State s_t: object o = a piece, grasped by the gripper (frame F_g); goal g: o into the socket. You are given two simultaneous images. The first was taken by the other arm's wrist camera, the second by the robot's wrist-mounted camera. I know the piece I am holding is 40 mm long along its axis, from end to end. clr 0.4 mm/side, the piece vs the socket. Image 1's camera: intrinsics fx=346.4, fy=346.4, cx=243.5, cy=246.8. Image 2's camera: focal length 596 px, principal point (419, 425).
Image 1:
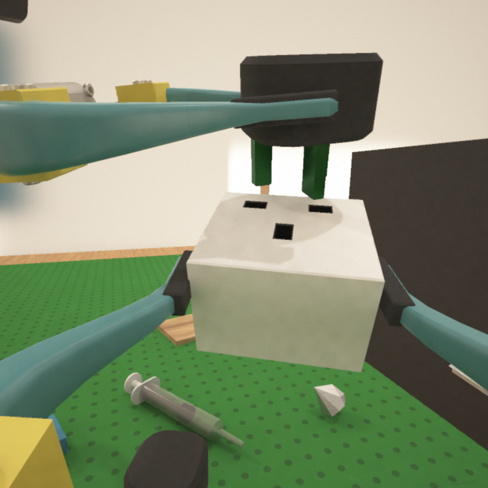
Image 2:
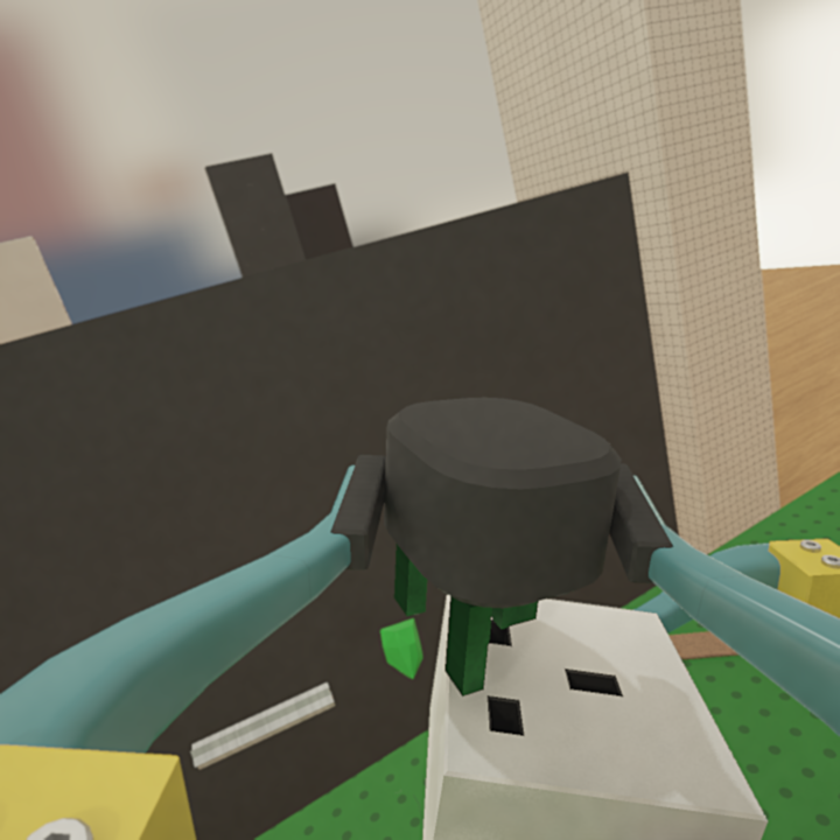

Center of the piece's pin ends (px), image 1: (301, 188)
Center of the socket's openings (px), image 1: (285, 219)
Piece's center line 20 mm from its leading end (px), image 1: (305, 127)
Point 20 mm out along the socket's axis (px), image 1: (289, 157)
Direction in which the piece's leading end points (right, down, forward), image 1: [0.02, 0.88, 0.48]
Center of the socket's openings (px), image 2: (552, 676)
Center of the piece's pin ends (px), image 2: (479, 629)
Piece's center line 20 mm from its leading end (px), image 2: (488, 534)
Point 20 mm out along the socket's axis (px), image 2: (573, 581)
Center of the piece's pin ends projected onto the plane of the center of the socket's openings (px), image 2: (475, 651)
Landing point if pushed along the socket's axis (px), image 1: (300, 202)
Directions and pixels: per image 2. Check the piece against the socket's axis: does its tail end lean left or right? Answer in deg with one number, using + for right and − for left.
-3.3
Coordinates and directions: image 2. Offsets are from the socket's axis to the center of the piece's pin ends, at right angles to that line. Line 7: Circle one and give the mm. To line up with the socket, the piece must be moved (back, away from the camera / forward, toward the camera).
Forward, toward the camera, 1 mm
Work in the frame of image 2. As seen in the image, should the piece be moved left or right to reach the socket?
Right
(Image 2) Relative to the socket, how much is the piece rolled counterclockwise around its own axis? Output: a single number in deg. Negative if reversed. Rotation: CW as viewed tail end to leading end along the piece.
+28.5
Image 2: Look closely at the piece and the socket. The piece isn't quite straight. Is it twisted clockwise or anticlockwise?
anticlockwise
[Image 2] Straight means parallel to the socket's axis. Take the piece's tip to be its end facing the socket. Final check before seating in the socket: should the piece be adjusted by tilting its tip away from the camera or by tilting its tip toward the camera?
It should be adjusted by tilting its tip 2.1° toward the camera.
